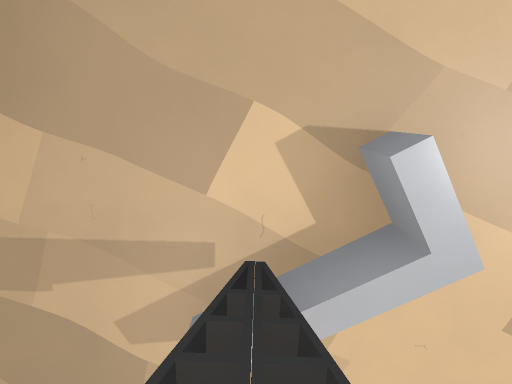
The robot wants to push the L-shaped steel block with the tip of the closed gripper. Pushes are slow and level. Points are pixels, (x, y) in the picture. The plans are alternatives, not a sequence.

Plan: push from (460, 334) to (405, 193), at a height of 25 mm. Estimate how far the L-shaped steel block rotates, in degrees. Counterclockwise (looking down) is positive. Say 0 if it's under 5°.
31

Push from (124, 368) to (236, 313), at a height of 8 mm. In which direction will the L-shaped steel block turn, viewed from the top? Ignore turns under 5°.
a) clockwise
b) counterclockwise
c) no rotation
c

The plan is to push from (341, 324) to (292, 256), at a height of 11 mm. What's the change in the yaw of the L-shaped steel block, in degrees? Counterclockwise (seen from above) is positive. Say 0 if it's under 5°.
-32
